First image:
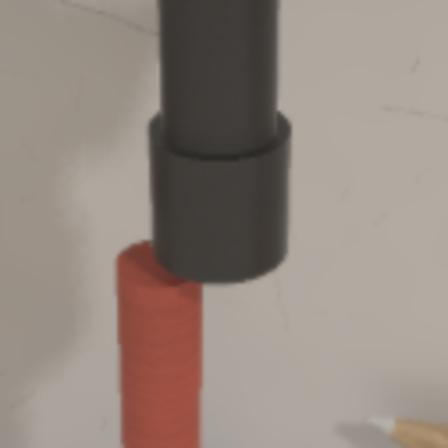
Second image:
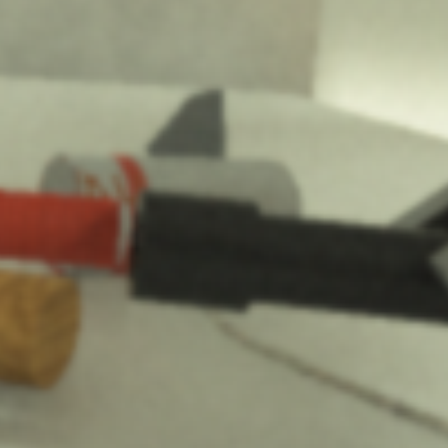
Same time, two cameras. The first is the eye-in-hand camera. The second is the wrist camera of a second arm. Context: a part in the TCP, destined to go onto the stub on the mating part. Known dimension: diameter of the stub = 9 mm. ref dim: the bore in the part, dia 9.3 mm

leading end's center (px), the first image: x=220, y=249
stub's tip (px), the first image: x=159, y=262
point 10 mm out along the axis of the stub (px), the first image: x=158, y=177
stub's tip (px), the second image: x=117, y=234
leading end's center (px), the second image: x=134, y=244
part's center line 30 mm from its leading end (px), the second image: x=390, y=272
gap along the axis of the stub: 1.8 mm
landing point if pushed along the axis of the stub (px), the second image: x=120, y=242
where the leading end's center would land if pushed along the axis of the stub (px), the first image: x=220, y=263

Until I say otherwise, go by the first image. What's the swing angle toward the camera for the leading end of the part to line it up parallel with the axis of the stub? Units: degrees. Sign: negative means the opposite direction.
-2

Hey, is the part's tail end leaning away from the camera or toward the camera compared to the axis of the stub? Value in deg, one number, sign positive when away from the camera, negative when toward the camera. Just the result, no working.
2

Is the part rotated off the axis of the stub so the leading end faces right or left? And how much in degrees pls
right, 1°
